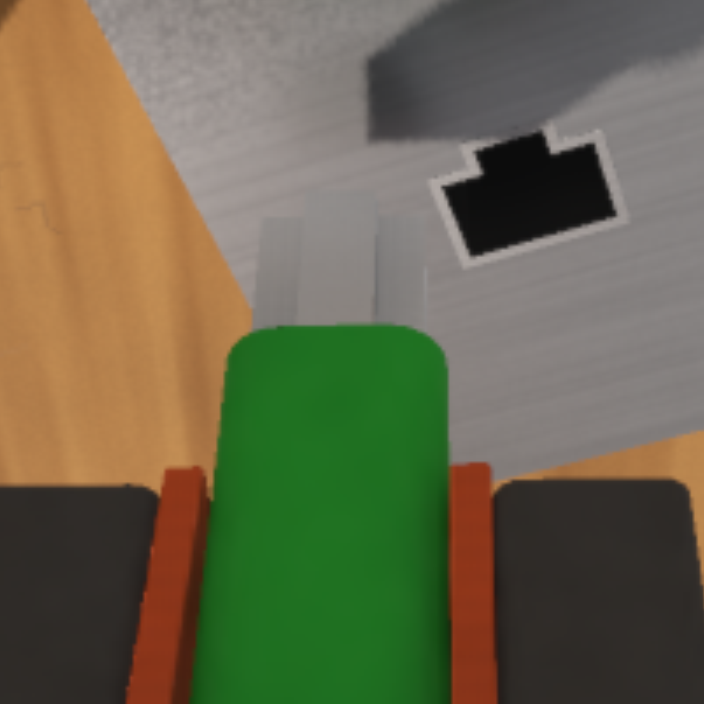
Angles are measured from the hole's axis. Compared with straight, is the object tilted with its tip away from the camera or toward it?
It's tilted with its tip toward the camera.
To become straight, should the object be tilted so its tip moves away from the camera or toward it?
It should be tilted so its tip moves away from the camera.
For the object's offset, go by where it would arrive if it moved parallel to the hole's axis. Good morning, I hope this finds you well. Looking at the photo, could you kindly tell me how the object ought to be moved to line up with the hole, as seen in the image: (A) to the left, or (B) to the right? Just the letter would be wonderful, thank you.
B
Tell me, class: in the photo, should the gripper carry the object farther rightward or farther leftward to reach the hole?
It should carry it farther rightward.
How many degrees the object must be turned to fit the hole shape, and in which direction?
18° counterclockwise
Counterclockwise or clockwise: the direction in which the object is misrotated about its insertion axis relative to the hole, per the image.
clockwise
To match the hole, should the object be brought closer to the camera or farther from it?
Farther
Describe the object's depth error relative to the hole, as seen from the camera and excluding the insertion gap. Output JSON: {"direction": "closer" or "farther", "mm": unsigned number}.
{"direction": "closer", "mm": 2.5}
